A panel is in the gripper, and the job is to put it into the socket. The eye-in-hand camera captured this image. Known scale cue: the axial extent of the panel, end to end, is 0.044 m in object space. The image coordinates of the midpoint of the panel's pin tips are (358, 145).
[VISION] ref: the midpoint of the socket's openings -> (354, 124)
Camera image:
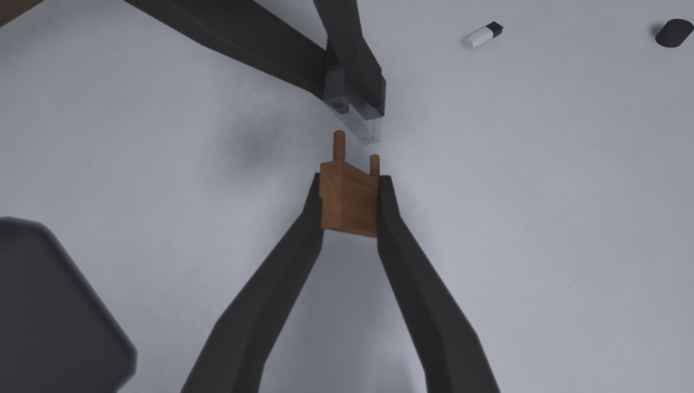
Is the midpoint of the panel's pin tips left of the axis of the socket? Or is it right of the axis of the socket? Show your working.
Leading end at (358, 145), socket at (354, 124)
Gap along the axis ≈ 13.8 mm
Pushed straight in, it lands at (360, 120)
Its miss has a component of 6.1 px right
Scale that way ≈ 1.93 px/mm
Offset = 6.1 / 1.93 = 3.2 mm
So: Right
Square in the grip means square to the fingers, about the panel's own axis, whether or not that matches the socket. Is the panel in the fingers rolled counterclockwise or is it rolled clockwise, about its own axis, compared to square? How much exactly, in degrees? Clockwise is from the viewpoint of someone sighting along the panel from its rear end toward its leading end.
Counterclockwise, 31°
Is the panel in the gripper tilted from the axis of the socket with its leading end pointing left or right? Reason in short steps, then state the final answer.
Leading end at (358, 145)
30 mm back along its center line: (358, 204)
If it were straight, that would be at (354, 202)
The difference has a component of 4.9 px right
At about 2.11 px/mm, that's 4.9 / 2.11 = 2.3 mm
Its rear end leans asin(2.3 / 30) = 4° that way, so its leading end points left
So: Left
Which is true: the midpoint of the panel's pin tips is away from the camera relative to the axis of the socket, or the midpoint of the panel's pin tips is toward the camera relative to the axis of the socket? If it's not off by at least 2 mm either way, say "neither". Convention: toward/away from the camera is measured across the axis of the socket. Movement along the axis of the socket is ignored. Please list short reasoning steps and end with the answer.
Leading end at (358, 145), socket at (354, 124)
Gap along the axis ≈ 13.8 mm
Pushed straight in, it lands at (360, 120)
Its miss has a component of 4.3 px toward the camera
Scale that way ≈ 1.0 px/mm
Offset = 4.3 / 1.0 = 4.3 mm
So: Toward
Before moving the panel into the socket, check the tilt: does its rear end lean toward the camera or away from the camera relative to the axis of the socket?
Away
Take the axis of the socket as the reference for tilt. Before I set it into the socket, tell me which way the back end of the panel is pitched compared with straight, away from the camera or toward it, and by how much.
Away from the camera by 5°
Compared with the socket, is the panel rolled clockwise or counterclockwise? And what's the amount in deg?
Counterclockwise, 3°
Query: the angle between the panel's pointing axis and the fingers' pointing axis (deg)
40°
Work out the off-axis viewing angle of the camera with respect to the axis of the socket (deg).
60°
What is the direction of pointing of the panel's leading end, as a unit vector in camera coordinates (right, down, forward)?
[0.01, -0.98, 0.22]
